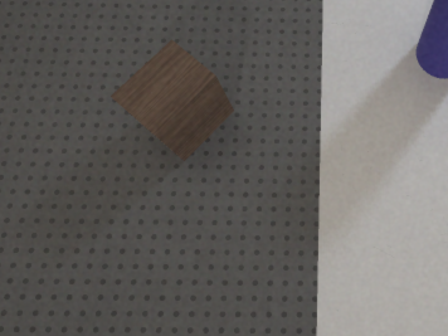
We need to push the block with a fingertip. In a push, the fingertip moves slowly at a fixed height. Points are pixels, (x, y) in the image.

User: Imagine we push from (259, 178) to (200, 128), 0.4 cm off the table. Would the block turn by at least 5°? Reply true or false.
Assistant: false
